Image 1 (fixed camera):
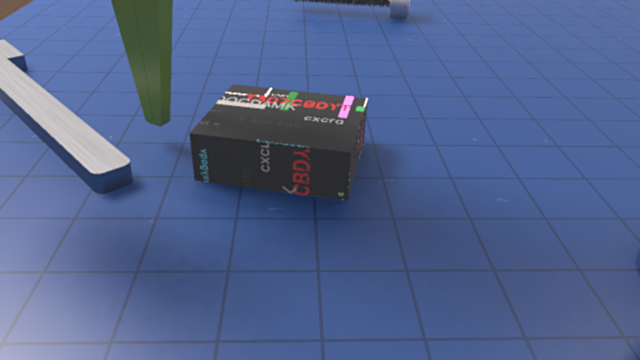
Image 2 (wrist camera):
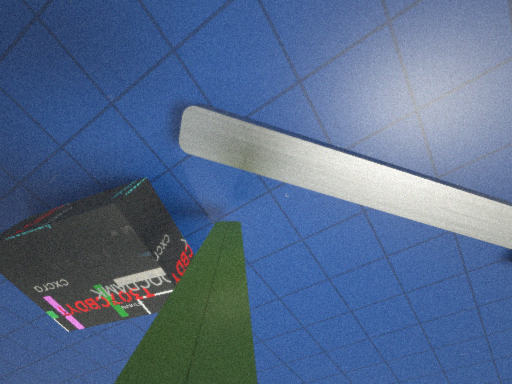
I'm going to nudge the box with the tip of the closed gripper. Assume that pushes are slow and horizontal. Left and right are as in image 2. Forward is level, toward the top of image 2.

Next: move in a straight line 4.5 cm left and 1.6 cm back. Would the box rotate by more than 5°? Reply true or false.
false

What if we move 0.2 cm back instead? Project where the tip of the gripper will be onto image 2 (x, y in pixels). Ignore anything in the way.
(229, 228)

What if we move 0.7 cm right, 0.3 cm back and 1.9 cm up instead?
(239, 255)
